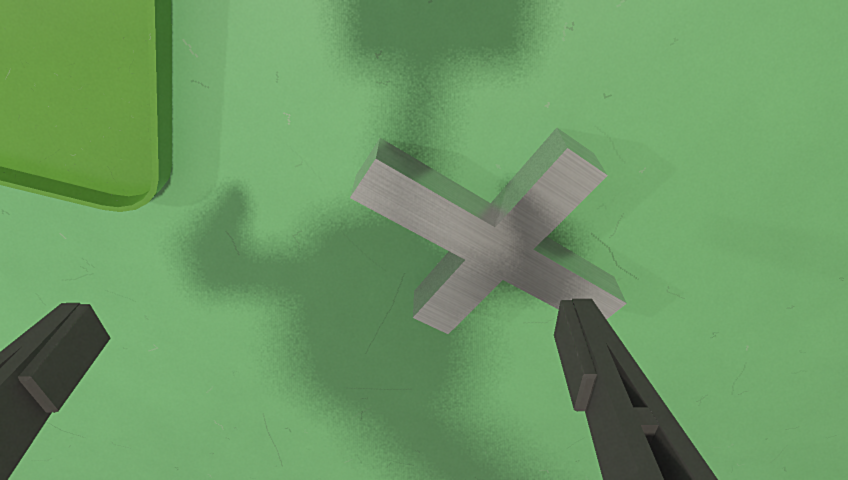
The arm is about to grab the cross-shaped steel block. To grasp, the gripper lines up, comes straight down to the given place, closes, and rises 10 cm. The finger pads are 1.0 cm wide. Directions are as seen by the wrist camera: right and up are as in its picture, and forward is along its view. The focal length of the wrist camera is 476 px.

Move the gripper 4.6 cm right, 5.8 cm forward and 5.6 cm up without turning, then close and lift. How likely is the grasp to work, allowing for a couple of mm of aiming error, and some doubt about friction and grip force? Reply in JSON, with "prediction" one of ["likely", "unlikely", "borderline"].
{"prediction": "unlikely"}

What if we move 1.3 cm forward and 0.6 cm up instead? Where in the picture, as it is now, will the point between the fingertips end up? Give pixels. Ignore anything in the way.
[338, 281]
